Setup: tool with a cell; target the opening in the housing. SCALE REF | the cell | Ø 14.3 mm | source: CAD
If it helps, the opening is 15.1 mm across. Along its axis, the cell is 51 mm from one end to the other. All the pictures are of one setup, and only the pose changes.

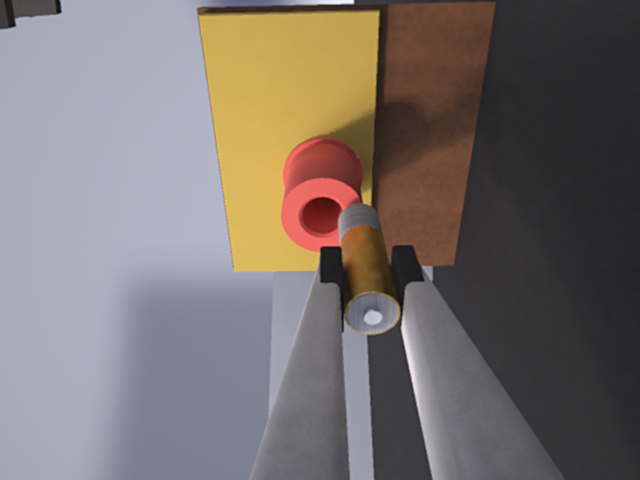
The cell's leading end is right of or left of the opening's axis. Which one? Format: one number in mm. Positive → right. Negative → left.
12.6
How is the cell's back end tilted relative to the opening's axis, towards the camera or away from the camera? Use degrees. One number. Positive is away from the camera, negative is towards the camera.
0
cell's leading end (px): (358, 220)
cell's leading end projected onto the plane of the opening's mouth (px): (358, 216)

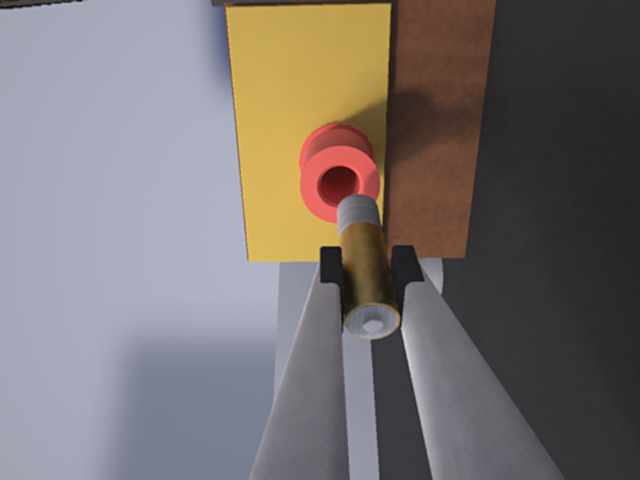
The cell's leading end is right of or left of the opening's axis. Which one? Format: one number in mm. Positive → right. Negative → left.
4.7
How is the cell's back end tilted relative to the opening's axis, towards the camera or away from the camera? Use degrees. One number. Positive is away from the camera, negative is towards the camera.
15
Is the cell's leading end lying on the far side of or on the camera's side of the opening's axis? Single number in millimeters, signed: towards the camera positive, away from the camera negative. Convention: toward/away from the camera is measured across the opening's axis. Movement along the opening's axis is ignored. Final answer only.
-5.4
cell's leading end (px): (357, 210)
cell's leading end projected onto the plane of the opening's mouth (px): (354, 197)

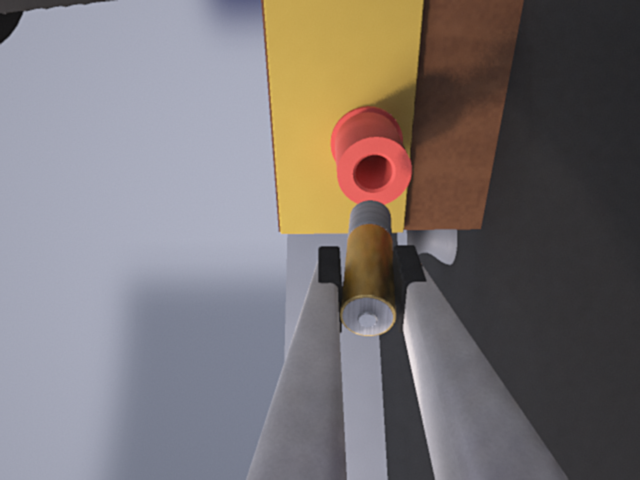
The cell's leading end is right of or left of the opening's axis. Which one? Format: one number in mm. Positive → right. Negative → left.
-4.9
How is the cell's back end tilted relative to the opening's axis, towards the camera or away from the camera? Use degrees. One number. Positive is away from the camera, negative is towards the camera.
1
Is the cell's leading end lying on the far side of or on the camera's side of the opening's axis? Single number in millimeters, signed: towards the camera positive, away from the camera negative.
-2.8
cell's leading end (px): (370, 217)
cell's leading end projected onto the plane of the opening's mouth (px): (363, 182)

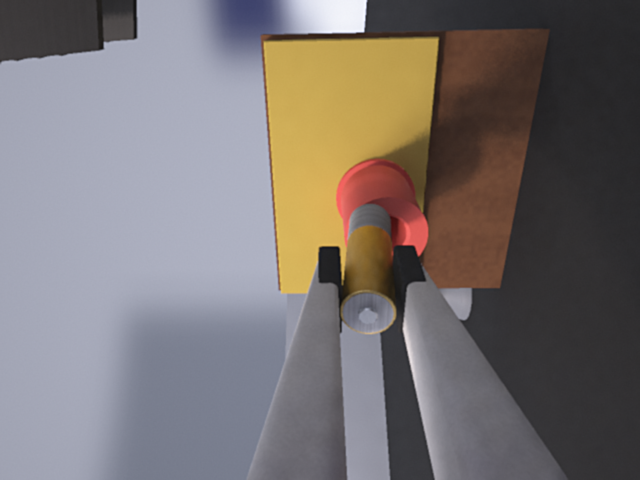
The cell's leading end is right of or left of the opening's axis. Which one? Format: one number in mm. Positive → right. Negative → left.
-4.3
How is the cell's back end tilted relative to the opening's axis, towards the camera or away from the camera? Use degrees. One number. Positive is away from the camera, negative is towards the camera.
2
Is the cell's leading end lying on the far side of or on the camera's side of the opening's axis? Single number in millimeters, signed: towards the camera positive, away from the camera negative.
7.5
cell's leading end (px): (369, 221)
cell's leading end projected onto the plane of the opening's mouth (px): (369, 220)

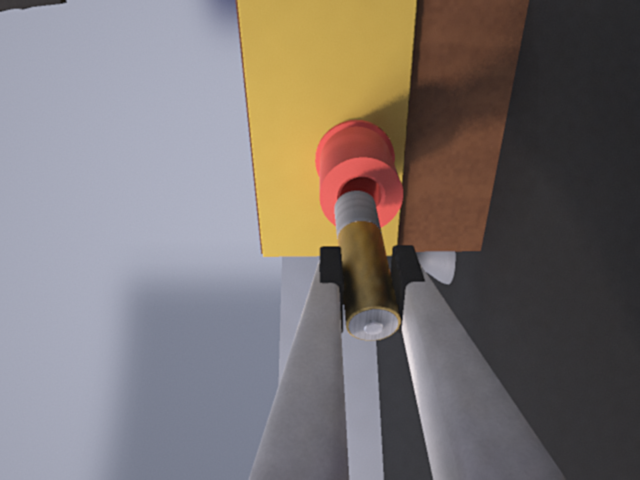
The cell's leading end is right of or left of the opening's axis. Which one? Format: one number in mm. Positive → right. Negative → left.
-2.7
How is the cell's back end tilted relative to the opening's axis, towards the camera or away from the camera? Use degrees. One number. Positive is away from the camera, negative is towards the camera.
11
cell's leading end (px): (355, 207)
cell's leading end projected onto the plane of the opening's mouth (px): (353, 197)

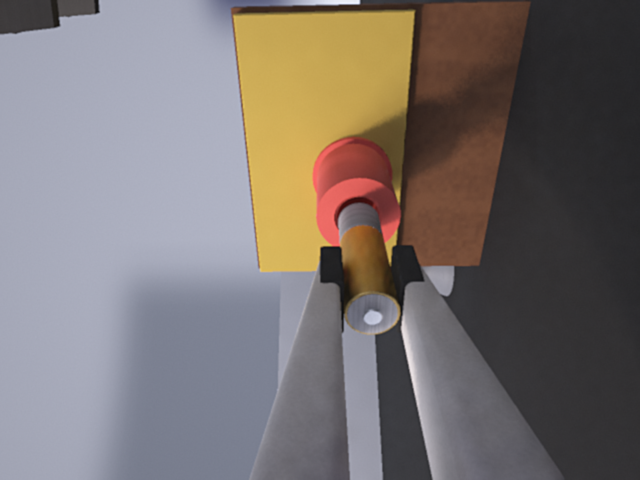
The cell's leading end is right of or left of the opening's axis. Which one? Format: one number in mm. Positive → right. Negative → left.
0.0
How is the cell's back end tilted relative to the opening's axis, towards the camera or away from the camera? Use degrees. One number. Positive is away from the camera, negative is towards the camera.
0
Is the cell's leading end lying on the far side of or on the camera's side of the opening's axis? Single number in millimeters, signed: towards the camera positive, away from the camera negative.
0.0
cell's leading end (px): (358, 220)
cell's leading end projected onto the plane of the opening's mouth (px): (358, 217)

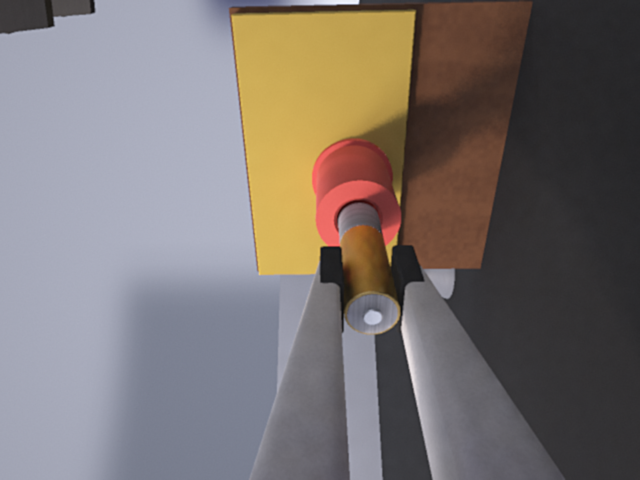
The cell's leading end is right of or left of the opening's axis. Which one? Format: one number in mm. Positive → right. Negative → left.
0.1
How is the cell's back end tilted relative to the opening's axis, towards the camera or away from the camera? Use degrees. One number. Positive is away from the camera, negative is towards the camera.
0
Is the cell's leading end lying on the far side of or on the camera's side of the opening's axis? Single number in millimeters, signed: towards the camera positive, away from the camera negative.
-0.3
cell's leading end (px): (358, 220)
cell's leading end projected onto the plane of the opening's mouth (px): (358, 220)

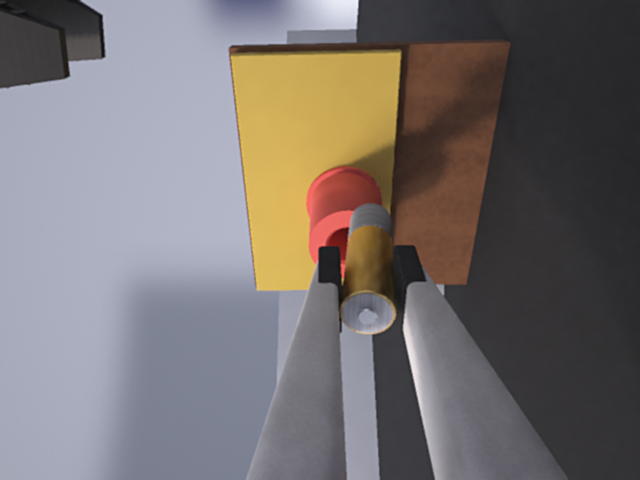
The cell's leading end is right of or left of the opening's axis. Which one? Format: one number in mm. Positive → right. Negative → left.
9.4
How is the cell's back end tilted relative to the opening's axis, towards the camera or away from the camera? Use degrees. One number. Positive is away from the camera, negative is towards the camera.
-1
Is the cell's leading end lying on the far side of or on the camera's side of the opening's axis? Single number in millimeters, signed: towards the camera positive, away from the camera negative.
12.8
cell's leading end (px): (370, 221)
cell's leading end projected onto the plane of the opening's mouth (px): (369, 212)
